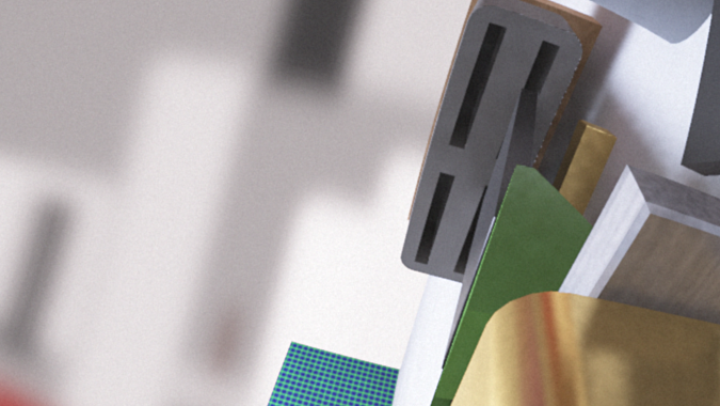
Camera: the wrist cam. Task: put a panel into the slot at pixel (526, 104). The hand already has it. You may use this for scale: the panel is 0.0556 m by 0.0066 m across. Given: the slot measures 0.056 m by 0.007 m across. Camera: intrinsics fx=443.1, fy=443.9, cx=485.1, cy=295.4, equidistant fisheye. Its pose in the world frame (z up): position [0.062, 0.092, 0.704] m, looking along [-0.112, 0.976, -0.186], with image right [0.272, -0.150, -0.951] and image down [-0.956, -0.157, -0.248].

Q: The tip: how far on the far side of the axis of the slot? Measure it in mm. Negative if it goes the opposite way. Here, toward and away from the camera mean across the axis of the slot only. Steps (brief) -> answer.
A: Tip at [508, 149], slot at [526, 104]
Gap along the axis ≈ 2.8 mm
Pushed straight in, it lands at [508, 146]
Its miss has a component of 41.3 px away from the camera
Scale that way ≈ 2.17 px/mm
Offset = 41.3 / 2.17 = 19.0 mm
So: 19.0

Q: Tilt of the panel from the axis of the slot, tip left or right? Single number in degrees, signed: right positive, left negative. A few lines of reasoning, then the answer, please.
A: Tip at [508, 149]
50 mm back along its center line: [495, 211]
If it were straight, that would be at [508, 217]
The difference has a component of 12.1 px left
At about 3.06 px/mm, that's 12.1 / 3.06 = 4.0 mm
Its rear end leans asin(4.0 / 50) = 5° that way, so its tip points right
So: 5

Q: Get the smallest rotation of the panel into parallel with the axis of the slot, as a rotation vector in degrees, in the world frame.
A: [4, -3, 0]

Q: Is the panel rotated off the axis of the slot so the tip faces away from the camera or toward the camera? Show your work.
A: Tip at [508, 149]
50 mm back along its center line: [495, 211]
If it were straight, that would be at [508, 217]
The difference has a component of 5.1 px toward the camera
At about 2.51 px/mm, that's 5.1 / 2.51 = 2.0 mm
Its rear end leans asin(2.0 / 50) = 2° that way, so its tip points away from the camera
So: away

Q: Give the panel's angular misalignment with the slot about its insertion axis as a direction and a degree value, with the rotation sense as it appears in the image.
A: anticlockwise 2 deg

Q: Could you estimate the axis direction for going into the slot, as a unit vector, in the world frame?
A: [0.61, 0.79, 0.00]

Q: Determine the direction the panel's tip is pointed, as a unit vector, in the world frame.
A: [0.60, 0.79, -0.09]
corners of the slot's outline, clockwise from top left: [542, 40], [560, 46], [511, 163], [495, 158]
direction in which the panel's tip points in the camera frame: [0.13, -0.68, 0.72]
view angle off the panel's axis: 25°
